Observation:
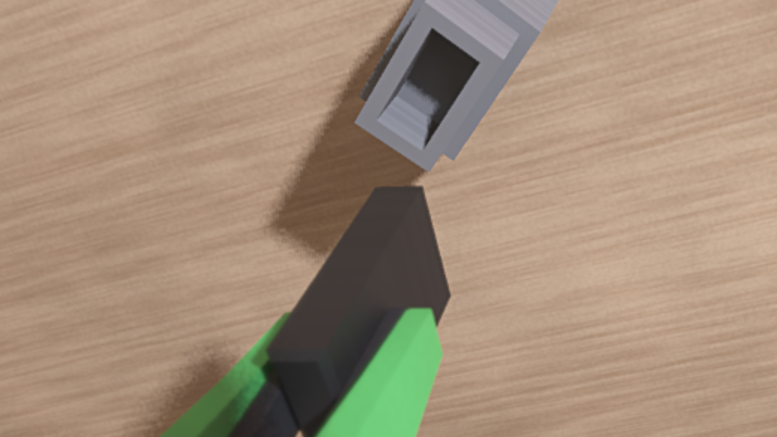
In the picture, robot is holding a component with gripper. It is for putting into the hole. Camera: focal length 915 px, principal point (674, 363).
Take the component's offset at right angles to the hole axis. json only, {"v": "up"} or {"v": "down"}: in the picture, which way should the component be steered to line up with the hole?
{"v": "up"}

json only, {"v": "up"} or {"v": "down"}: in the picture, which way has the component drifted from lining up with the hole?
{"v": "down"}

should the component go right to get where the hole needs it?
no

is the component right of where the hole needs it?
yes

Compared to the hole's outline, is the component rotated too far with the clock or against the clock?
against

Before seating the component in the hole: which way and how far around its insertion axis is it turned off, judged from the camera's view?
counterclockwise 41.3°

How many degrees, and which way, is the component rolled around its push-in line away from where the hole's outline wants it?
41.3° counterclockwise.
